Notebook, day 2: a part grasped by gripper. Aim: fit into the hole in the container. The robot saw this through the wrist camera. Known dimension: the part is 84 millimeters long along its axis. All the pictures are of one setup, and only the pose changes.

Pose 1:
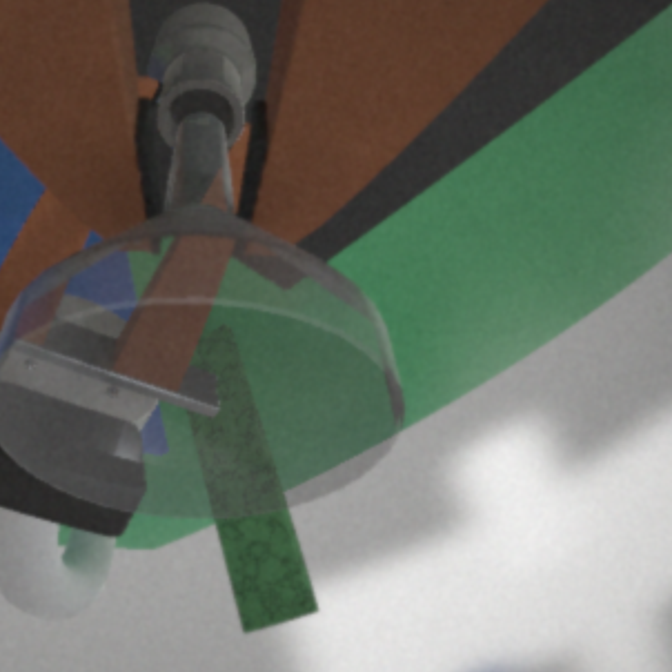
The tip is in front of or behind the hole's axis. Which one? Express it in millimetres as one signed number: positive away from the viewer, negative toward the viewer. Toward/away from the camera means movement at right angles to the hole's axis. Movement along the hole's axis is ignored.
-5
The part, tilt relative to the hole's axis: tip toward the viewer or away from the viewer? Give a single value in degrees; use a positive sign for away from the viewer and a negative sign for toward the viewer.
-2.9
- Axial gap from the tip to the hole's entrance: 20 mm

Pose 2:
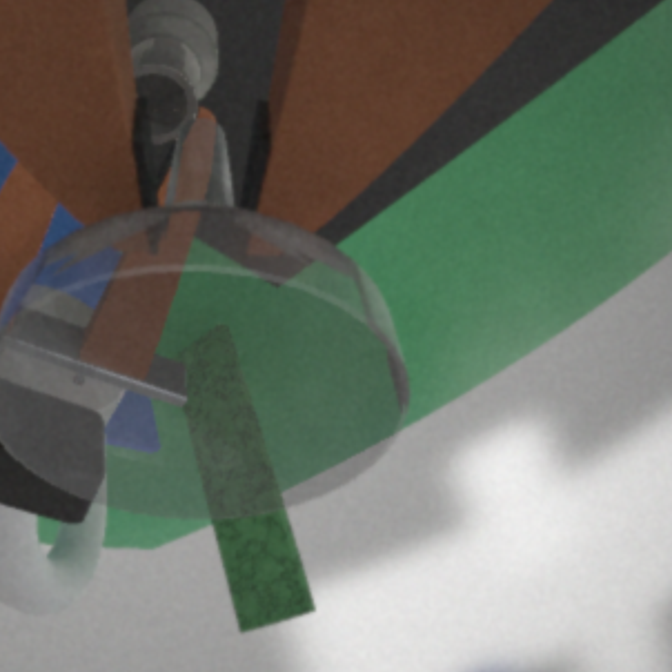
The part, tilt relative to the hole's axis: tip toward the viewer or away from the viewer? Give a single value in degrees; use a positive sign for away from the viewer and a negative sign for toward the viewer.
0.0
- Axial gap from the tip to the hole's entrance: 22 mm

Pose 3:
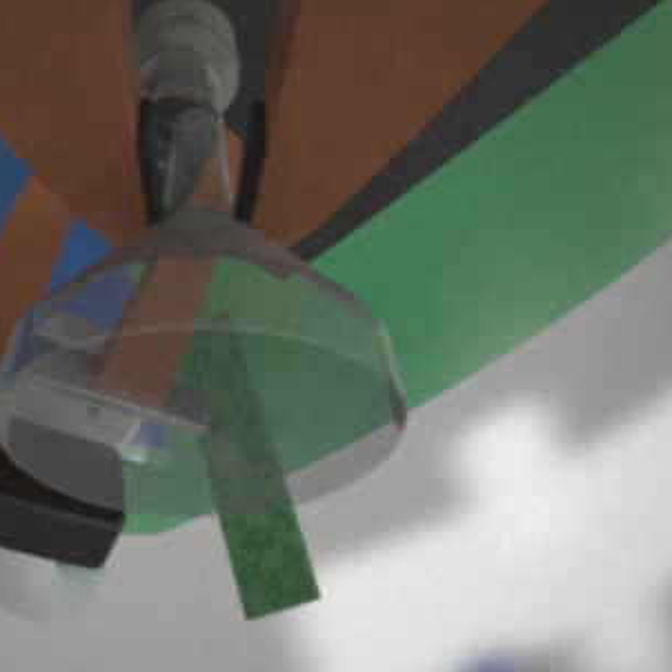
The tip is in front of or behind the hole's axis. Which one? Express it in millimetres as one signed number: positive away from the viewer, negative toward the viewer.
-4
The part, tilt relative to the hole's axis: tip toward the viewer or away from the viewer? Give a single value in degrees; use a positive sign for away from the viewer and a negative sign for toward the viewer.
-3.6
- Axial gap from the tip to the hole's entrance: 5 mm

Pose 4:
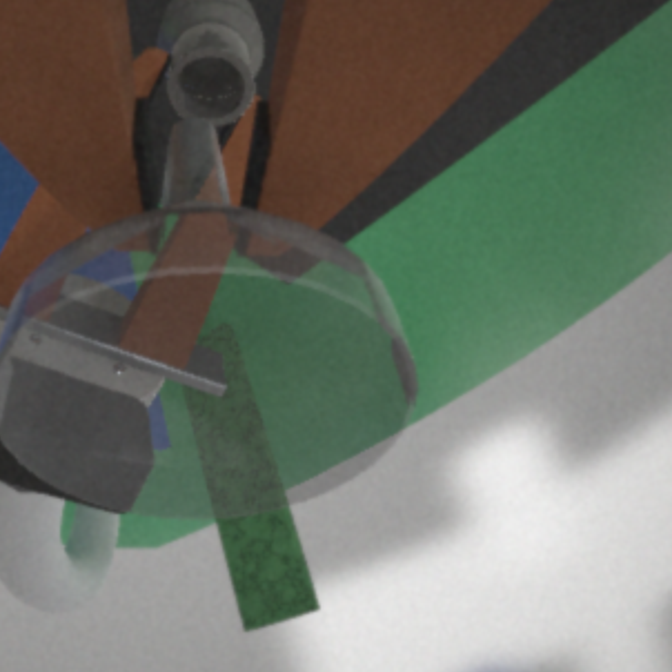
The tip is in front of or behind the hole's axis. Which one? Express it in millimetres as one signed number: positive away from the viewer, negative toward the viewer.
4
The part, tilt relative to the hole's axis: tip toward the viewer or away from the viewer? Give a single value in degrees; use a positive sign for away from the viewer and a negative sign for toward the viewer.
-0.2
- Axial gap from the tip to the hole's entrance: 25 mm

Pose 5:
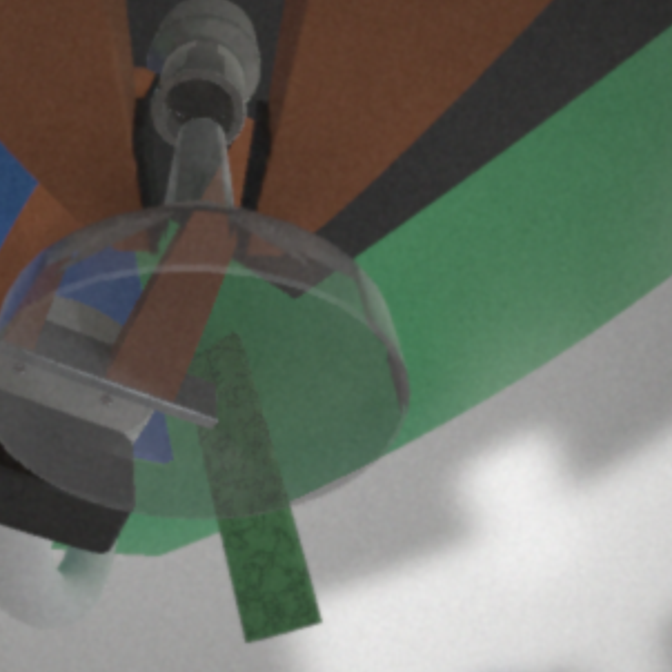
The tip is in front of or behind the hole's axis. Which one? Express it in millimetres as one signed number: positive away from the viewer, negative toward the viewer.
2
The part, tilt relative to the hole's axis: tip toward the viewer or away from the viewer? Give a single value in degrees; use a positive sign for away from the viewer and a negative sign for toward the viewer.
-0.6
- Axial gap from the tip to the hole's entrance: 12 mm

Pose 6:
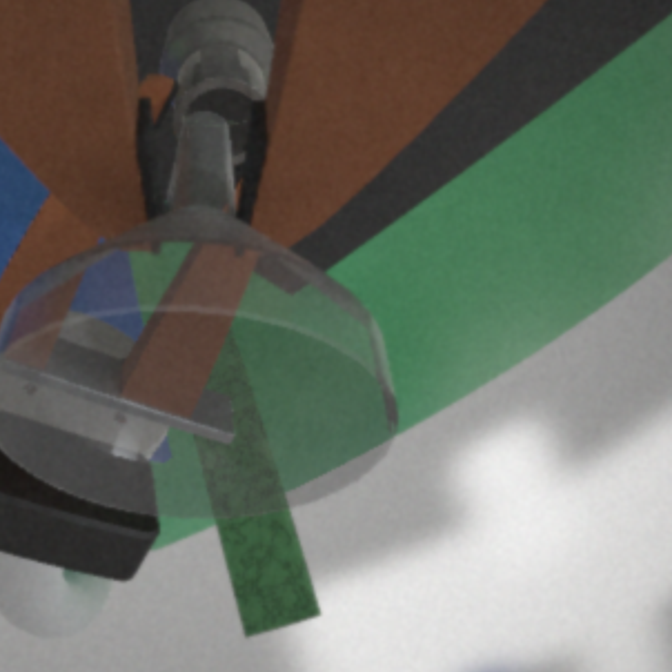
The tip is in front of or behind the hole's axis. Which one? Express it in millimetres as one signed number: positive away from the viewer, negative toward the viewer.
1
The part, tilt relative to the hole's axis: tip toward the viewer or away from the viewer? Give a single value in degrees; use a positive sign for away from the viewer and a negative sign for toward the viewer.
-3.6
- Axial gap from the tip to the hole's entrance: 3 mm

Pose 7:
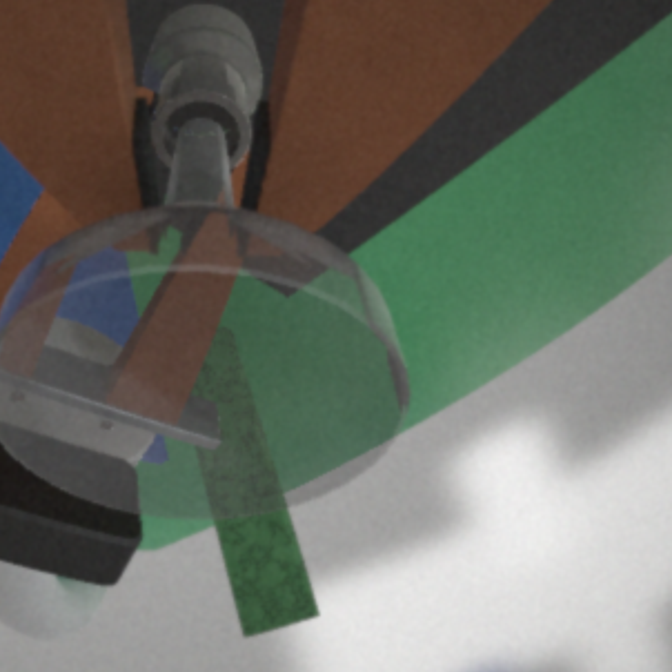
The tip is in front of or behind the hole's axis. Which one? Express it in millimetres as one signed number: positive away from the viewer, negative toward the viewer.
0
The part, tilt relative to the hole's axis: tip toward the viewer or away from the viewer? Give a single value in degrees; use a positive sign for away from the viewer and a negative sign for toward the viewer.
0.0
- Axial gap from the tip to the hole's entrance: 1 mm
